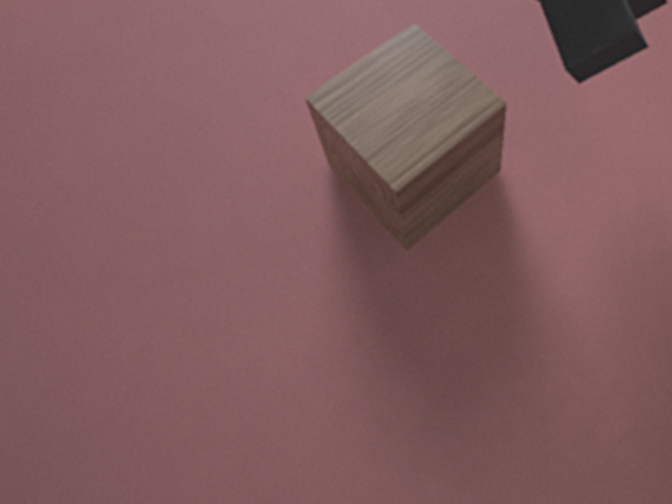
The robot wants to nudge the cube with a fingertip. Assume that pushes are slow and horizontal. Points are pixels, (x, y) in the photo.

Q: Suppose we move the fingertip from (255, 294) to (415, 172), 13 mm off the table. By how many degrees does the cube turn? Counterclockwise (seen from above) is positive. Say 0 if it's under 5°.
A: 28
